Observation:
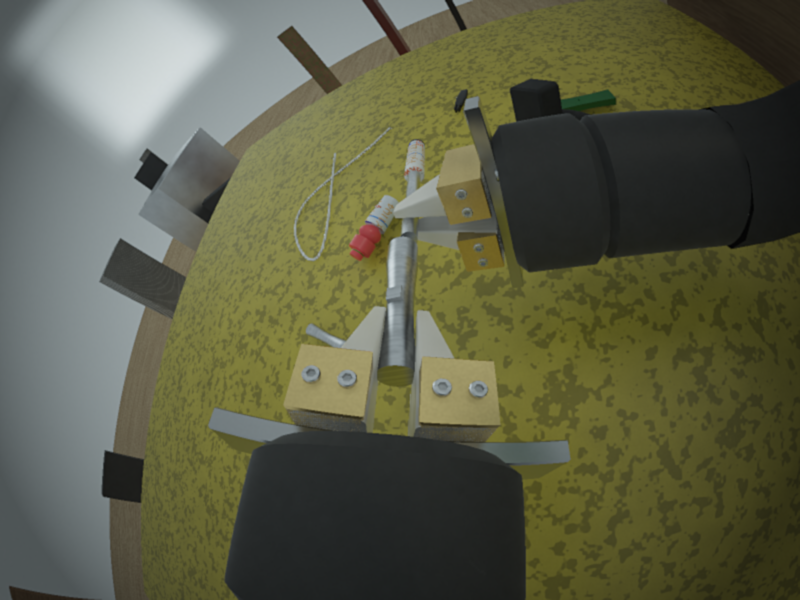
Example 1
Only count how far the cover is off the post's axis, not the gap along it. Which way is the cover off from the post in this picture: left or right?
left
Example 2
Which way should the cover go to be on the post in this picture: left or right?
right
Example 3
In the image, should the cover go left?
No
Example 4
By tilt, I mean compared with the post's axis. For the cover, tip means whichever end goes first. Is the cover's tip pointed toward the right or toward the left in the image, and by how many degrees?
Toward the left, 2.0°
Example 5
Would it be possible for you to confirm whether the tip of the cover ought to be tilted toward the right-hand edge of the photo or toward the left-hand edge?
It ought to be tilted toward the right-hand edge.
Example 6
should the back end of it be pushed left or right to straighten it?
left
